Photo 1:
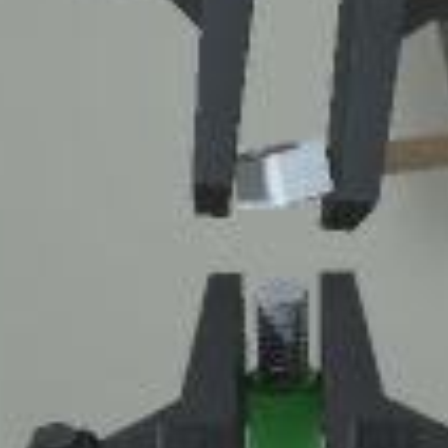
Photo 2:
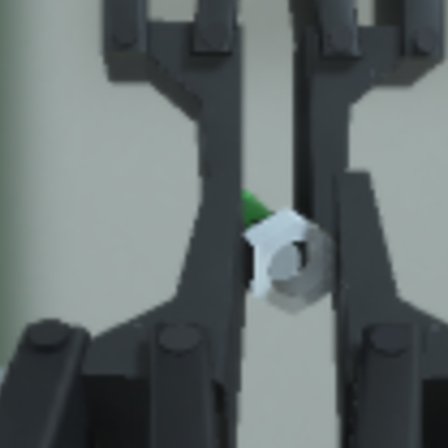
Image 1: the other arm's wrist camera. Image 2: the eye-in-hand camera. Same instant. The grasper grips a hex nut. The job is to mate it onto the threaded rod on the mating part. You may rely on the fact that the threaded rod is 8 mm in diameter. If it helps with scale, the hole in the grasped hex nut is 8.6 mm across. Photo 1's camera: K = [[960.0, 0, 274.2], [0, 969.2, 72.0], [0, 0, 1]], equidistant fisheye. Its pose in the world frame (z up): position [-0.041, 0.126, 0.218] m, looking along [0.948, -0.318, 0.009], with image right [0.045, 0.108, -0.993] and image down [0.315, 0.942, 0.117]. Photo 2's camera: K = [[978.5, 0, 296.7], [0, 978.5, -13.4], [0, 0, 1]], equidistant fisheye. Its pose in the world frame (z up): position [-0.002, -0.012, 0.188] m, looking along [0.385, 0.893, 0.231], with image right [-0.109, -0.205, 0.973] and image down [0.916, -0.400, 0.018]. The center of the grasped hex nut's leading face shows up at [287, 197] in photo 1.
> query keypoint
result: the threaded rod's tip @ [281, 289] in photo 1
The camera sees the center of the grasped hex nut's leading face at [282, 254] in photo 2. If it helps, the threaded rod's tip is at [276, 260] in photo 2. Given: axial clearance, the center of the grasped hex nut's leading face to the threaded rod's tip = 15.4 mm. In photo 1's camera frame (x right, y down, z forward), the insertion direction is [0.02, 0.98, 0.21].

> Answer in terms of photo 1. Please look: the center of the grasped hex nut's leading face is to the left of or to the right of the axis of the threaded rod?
right
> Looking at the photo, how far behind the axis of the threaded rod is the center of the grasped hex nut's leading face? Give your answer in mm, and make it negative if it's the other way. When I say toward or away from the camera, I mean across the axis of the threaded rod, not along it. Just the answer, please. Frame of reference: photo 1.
-3.4
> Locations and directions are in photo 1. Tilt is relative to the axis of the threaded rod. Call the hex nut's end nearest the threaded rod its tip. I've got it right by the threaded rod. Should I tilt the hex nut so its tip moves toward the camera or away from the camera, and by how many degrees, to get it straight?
Tip away from the camera, 10.7°
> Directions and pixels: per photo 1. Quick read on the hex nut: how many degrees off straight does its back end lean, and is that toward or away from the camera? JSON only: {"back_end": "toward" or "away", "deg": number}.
{"back_end": "away", "deg": 10.7}
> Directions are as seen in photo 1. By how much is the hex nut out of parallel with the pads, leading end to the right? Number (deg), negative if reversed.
18.4
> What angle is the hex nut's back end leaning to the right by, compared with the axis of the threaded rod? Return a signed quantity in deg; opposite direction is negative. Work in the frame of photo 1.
-10.3
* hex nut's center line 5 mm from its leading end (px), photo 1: [280, 162]
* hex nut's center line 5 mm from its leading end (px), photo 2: [292, 265]
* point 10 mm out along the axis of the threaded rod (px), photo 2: [284, 270]
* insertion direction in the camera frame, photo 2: [-0.14, 0.13, 0.98]
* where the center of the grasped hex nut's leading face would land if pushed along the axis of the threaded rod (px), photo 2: [270, 241]
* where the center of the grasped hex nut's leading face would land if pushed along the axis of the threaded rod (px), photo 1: [289, 298]
